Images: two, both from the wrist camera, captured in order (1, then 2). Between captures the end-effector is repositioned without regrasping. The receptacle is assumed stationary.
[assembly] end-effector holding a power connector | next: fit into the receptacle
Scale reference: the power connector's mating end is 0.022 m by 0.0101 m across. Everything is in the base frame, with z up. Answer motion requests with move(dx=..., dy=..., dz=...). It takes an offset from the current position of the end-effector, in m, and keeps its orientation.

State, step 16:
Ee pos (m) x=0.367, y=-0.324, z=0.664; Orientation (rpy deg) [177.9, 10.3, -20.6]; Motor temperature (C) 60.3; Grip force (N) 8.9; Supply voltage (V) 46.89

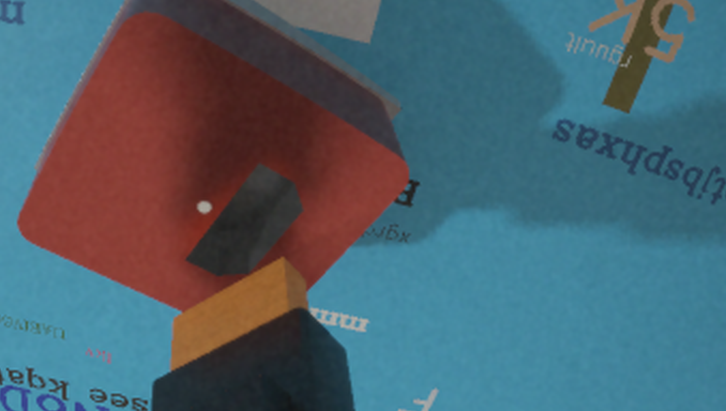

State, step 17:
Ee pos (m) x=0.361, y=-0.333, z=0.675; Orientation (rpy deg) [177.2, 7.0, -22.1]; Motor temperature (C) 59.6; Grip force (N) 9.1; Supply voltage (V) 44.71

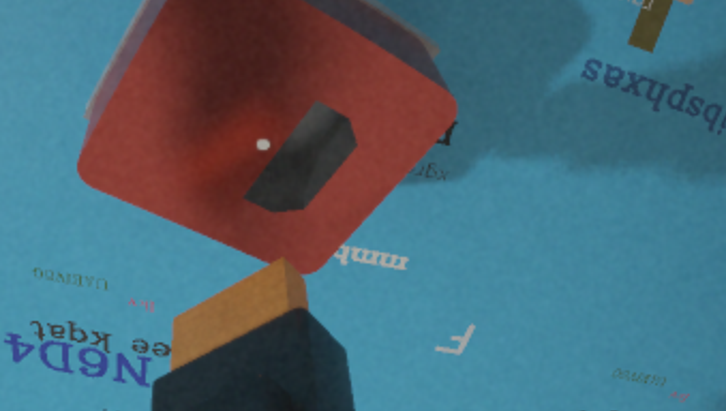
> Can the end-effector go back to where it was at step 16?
move(dx=0.006, dy=0.009, dz=-0.011)
